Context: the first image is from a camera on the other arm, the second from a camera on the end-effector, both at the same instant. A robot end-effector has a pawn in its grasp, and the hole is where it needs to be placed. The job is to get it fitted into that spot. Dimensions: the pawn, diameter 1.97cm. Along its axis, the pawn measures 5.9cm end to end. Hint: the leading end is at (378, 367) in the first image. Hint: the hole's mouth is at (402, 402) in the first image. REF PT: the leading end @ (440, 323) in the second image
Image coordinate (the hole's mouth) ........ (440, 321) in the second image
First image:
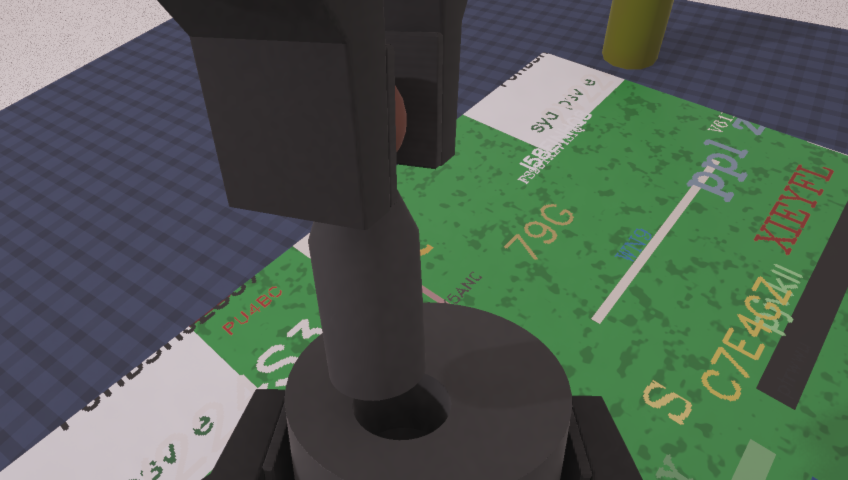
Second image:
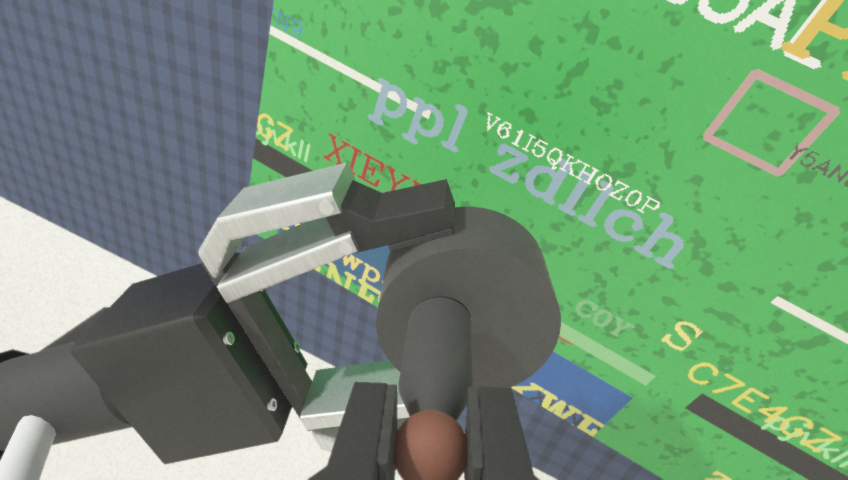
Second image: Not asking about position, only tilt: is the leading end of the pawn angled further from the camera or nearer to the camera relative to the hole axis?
further

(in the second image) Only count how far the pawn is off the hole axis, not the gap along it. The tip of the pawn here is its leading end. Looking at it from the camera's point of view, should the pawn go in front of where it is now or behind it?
behind
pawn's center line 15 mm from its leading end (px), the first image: (371, 305)
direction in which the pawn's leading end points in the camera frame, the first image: [0.04, 0.89, 0.45]
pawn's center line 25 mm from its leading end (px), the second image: (436, 376)
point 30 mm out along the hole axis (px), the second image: (439, 386)
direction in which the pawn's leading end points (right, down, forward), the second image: [0.07, -0.44, 0.90]
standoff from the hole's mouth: 7 mm
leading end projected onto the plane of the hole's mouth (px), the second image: (440, 308)
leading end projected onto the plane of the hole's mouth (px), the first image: (379, 396)
